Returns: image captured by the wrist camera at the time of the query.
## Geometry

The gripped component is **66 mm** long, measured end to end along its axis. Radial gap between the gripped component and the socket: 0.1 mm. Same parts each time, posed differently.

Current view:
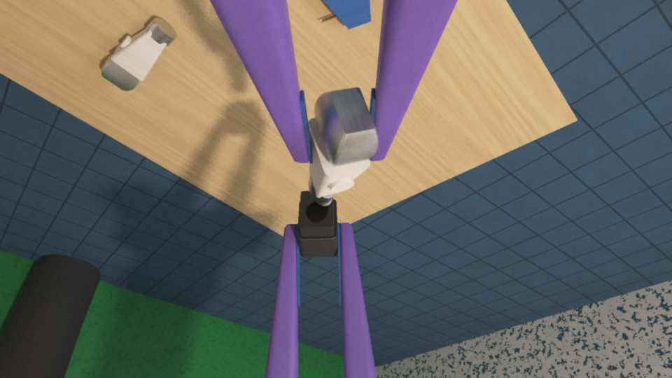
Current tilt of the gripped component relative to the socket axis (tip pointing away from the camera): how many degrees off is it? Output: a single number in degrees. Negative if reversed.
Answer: 19
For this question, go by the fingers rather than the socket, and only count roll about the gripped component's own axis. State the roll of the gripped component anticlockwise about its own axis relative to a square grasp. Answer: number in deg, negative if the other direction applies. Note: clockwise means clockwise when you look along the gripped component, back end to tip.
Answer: 17
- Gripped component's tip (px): (320, 189)
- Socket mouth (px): (316, 208)
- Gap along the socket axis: 13.7 mm

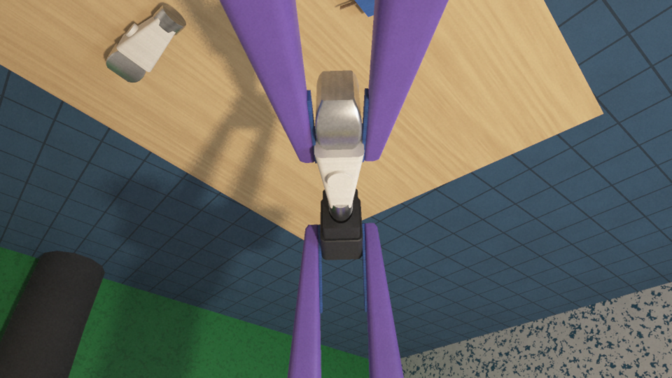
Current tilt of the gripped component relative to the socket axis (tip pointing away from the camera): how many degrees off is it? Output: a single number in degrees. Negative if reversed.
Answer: 0
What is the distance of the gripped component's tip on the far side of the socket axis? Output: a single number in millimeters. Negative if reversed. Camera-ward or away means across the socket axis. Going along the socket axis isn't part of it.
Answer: 0.0
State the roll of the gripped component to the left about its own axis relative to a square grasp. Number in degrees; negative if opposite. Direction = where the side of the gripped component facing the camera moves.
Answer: 0
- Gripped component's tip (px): (340, 206)
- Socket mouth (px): (340, 207)
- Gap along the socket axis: 1.0 mm

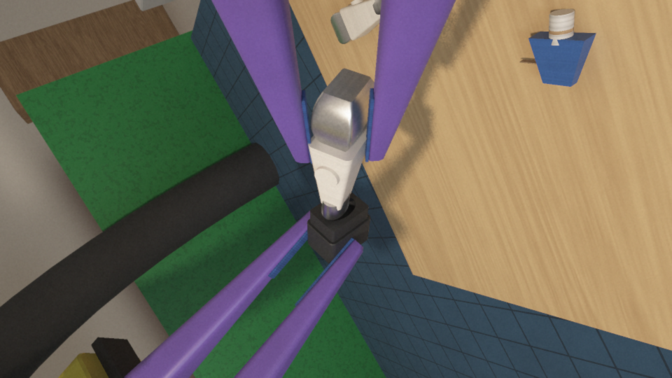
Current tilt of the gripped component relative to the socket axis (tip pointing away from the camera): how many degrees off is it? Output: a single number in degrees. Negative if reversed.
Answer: 2
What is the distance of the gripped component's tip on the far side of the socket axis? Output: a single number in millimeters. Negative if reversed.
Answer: -1.0
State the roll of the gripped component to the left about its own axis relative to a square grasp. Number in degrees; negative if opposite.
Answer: 27
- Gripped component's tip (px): (335, 206)
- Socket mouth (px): (339, 208)
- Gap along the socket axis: 2.3 mm

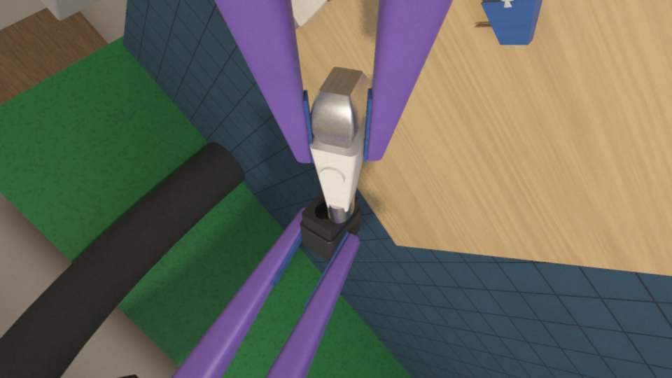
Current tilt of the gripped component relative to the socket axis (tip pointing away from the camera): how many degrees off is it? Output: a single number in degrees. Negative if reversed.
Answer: -4
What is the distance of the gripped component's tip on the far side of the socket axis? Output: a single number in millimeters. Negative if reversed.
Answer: -3.3
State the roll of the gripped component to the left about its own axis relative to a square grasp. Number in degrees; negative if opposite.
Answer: 19
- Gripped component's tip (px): (341, 209)
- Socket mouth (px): (330, 205)
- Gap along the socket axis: 0.8 mm

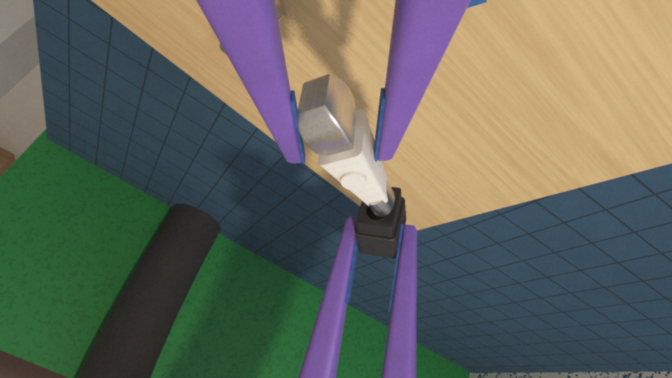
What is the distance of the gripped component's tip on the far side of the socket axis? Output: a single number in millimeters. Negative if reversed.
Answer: -0.9
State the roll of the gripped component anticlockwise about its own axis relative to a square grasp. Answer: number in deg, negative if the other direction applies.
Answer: -7
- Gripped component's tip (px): (383, 201)
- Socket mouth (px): (378, 204)
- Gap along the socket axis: 3.1 mm

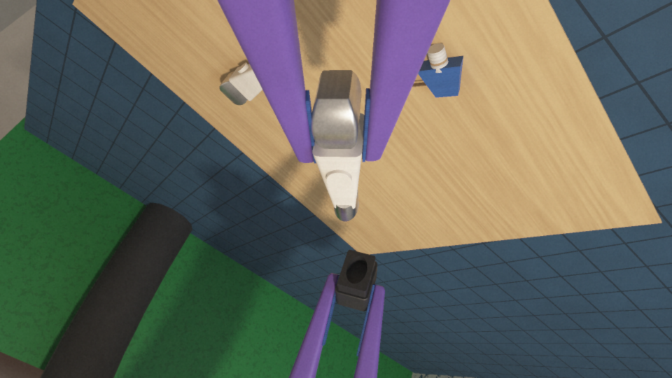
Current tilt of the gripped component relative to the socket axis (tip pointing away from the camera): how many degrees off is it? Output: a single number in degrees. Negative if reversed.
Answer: -3
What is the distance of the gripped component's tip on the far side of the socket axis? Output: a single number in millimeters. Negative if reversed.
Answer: -0.1
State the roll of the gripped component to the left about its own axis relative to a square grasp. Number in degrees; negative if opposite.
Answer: 7
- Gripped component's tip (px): (346, 207)
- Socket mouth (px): (356, 269)
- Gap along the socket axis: 59.6 mm
